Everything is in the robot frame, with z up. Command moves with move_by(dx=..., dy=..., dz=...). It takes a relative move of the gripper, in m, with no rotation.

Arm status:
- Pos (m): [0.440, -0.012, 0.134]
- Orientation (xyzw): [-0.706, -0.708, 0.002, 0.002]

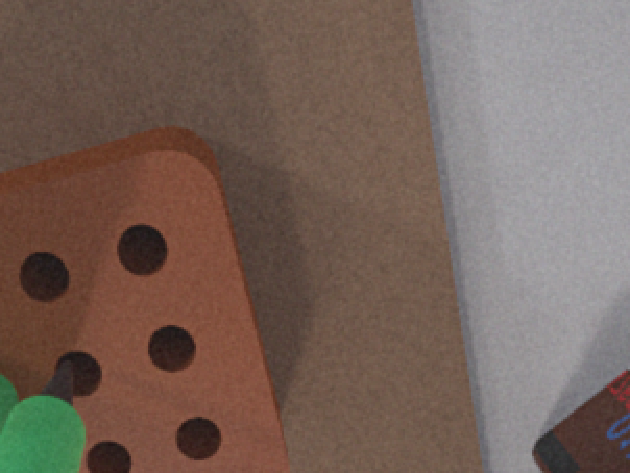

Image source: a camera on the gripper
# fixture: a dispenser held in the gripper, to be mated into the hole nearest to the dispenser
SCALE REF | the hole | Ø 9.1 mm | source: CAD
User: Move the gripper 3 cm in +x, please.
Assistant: move_by(dx=0.030, dy=0.000, dz=0.000)
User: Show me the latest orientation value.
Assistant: [-0.706, -0.708, 0.002, 0.002]
